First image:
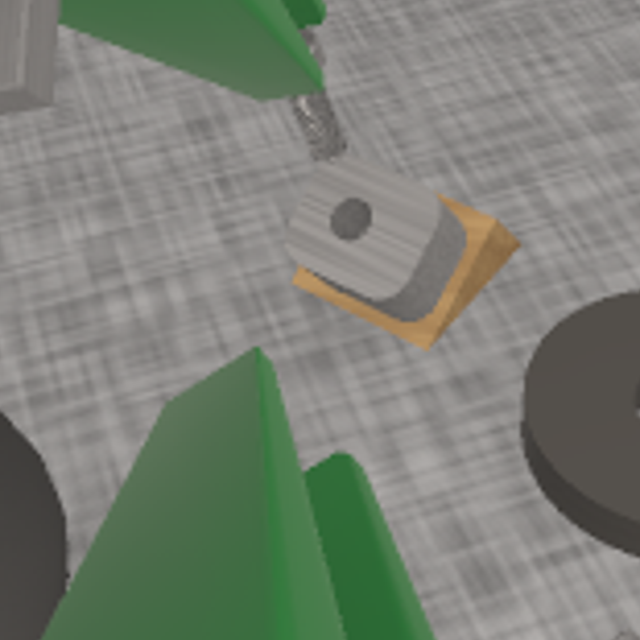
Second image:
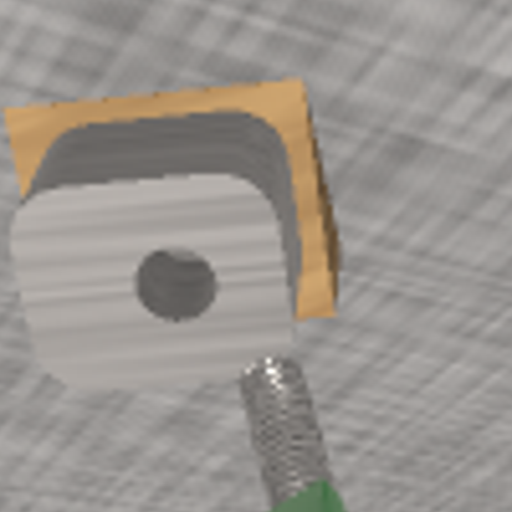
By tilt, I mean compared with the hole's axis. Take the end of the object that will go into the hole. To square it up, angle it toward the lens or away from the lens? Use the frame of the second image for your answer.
Away from the lens
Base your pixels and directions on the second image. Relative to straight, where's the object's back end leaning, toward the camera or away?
It's leaning away from the camera.
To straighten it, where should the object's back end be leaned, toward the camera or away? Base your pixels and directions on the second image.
It should be leaned toward the camera.
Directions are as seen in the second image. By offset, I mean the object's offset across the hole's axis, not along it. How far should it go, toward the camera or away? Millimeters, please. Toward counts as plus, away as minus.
+5.3 mm
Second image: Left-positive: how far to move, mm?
9.7 mm
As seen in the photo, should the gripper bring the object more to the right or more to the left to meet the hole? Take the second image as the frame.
It should bring it more to the left.
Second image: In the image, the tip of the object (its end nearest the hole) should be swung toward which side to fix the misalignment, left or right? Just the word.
right
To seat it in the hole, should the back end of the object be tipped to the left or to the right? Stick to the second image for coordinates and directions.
left
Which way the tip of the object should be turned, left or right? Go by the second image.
It should be turned to the right.
